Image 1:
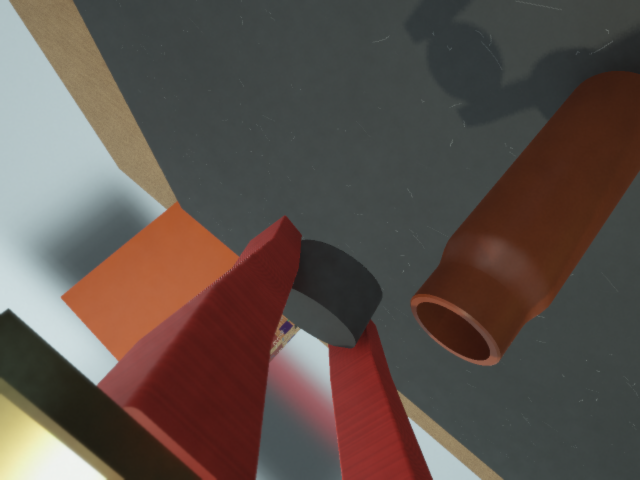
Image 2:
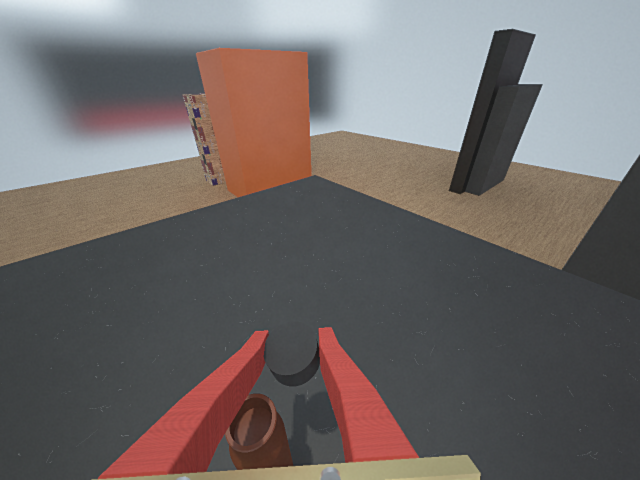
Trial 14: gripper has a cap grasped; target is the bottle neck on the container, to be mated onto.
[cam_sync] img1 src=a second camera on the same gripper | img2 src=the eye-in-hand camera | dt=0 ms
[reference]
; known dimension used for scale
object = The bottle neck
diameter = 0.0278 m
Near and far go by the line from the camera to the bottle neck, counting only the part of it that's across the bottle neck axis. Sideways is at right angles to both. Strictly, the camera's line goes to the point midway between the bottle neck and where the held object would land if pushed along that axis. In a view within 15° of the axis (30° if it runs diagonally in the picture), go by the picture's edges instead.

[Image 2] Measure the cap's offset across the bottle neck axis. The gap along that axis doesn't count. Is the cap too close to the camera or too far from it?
Too far
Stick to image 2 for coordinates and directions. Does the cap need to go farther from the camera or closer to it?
Closer to the camera, by 23.0 mm.
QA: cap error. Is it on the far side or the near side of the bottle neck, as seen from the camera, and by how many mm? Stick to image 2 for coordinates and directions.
Far side, 23.0 mm
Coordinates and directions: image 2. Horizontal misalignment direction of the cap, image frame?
right
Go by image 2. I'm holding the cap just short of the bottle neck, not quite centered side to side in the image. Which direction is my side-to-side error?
Rightward.
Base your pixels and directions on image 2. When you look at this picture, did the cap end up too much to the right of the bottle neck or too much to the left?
right
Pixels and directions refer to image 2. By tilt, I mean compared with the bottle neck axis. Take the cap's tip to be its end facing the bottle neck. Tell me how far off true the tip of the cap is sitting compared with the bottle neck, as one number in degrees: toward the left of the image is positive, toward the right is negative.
-9°
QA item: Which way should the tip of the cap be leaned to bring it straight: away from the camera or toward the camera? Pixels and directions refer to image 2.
The tip should be leaned 5° toward the camera.
